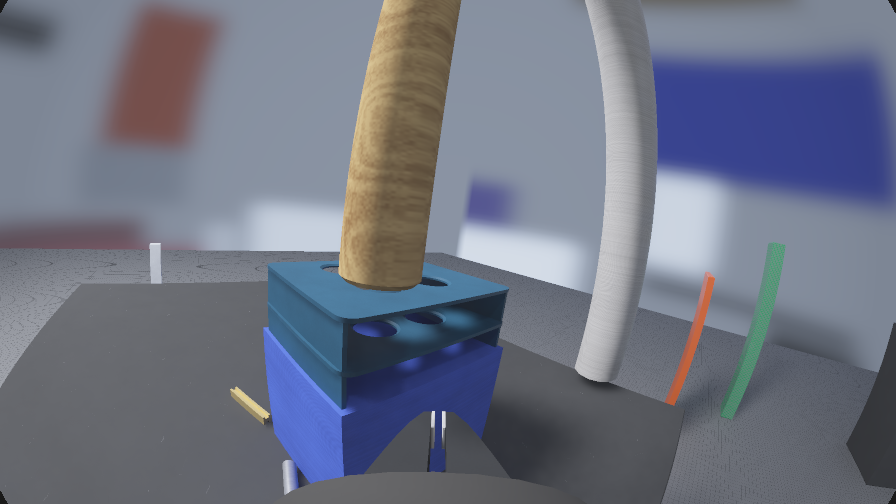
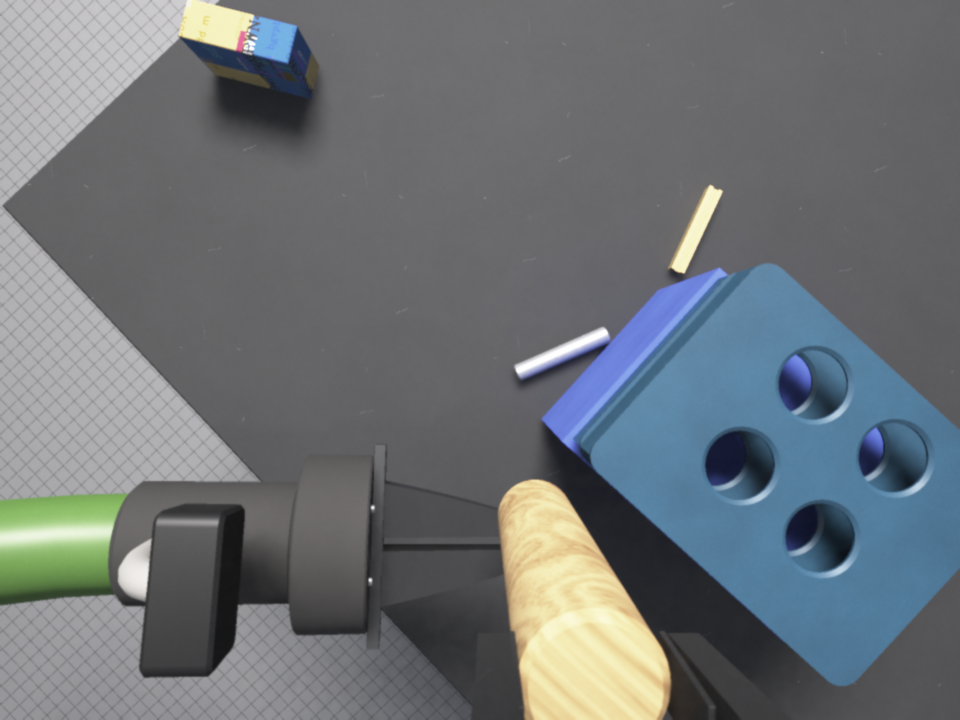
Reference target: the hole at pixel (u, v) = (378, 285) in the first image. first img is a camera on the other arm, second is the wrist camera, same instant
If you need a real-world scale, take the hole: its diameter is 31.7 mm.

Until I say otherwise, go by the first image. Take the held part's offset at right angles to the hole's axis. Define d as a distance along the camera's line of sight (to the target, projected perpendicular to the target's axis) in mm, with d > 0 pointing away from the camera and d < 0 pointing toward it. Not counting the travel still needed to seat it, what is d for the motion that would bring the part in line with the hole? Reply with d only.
97.0
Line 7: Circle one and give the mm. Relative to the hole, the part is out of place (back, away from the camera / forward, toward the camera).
Forward, toward the camera, 97.0 mm
